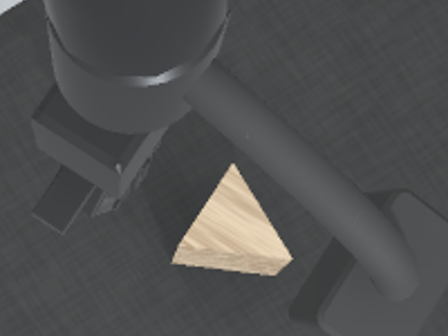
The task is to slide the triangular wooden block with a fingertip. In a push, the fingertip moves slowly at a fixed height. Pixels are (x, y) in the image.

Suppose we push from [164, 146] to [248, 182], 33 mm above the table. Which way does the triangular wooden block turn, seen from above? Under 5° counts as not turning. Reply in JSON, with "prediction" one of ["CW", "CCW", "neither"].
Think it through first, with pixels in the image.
In the image, it goes mostly right.
The center of mass is at [228, 232]. Projected to the push's height, it's at [231, 227].
The push's line passes above the center of mass.
Pushing right, above the center of mass, turns it clockwise.
Answer: {"prediction": "CW"}
